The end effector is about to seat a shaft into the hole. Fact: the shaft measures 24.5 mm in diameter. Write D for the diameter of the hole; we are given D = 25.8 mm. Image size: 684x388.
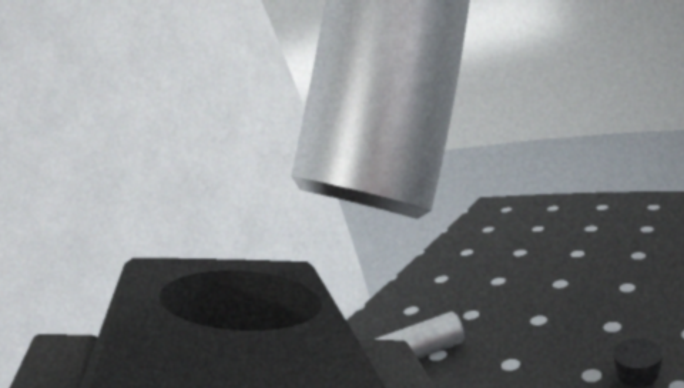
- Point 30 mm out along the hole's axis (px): (249, 103)
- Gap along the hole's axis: 14.1 mm
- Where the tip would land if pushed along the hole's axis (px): (350, 282)
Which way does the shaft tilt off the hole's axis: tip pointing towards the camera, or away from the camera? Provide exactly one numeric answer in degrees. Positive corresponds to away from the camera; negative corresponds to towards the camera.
-10
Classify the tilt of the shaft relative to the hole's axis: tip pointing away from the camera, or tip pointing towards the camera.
Towards
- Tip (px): (359, 204)
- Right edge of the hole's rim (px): (321, 304)
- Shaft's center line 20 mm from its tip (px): (382, 91)
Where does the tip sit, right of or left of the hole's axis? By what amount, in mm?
18.0 mm right
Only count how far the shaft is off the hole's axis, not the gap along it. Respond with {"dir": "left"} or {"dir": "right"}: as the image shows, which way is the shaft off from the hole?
{"dir": "right"}
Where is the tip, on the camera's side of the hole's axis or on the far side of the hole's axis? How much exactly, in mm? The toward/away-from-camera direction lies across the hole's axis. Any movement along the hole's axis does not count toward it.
12.2 mm to the far side
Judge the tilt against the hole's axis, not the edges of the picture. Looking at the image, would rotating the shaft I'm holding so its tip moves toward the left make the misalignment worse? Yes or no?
Yes
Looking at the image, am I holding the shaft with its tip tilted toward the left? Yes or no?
Yes
